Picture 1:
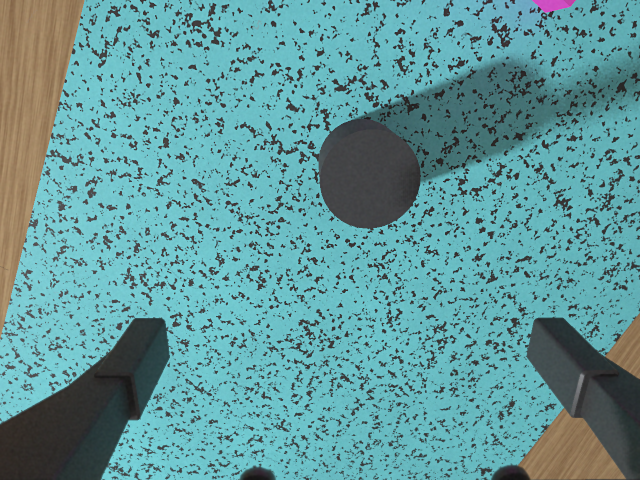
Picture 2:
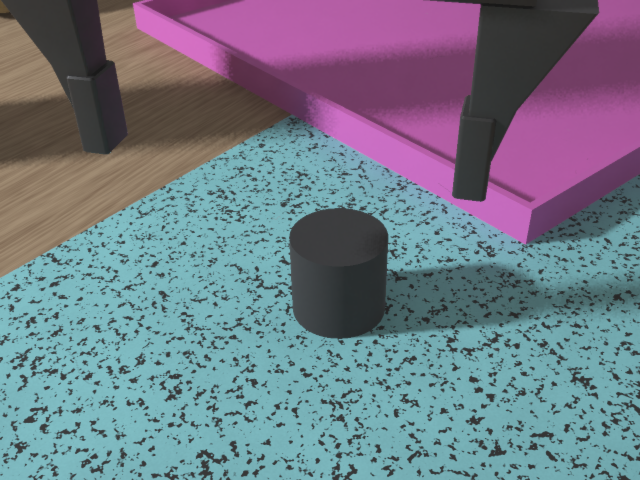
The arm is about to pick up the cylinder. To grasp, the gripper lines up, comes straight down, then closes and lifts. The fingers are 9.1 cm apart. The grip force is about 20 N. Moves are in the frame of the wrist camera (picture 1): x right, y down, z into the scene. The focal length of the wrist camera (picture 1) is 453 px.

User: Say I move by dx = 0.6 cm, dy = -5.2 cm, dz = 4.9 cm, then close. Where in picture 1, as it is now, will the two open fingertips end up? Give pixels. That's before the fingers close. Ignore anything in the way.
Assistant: (231, 162) and (484, 164)

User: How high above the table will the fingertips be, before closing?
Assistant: 0.9 cm

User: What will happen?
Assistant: It's held firmly, and lifts cleanly.

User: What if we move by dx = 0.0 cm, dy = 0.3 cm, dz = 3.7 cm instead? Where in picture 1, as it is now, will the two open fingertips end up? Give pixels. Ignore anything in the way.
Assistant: (205, 322) and (478, 322)

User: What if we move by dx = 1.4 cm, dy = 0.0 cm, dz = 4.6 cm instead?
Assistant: (251, 310) and (508, 309)
